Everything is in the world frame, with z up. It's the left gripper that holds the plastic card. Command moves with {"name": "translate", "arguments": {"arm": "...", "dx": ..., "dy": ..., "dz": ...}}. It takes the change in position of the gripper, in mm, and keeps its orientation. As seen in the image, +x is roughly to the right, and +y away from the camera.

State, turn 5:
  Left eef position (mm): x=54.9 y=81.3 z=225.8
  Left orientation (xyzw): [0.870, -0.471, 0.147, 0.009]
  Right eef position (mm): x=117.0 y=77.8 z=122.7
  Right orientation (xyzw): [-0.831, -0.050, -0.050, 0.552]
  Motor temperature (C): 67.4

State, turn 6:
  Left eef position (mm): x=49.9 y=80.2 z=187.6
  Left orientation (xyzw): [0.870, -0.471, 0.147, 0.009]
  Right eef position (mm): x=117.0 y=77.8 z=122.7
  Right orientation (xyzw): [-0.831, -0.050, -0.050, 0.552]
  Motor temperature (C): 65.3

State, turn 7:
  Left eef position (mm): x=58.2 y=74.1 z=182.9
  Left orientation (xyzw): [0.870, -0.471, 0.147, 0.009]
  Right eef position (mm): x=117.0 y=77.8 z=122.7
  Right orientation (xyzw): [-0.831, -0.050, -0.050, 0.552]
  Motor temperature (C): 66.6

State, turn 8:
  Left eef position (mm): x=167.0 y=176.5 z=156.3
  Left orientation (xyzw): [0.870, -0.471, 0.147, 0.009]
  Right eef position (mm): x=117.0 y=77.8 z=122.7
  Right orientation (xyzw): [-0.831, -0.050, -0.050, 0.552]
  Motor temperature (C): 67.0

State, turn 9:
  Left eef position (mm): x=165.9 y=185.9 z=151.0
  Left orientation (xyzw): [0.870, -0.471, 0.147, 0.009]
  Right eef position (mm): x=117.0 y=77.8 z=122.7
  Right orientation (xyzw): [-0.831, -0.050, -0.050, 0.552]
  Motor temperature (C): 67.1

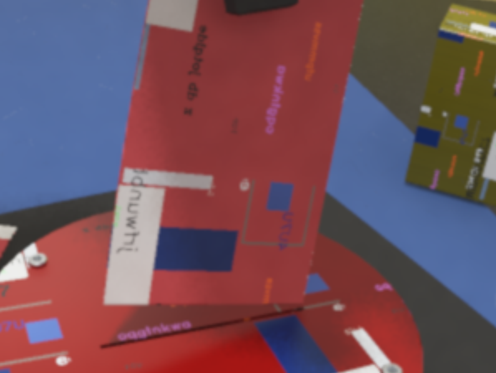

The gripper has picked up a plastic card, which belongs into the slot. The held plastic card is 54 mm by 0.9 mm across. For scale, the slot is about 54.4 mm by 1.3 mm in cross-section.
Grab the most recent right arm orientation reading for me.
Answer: [-0.831, -0.050, -0.050, 0.552]
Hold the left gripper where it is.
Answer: {"name": "translate", "arguments": {"arm": "left", "dx": 0.0, "dy": 0.0, "dz": 0.0}}
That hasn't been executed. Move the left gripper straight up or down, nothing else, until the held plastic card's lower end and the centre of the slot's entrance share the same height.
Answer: {"name": "translate", "arguments": {"arm": "left", "dx": 0.0, "dy": 0.0, "dz": -7.3}}
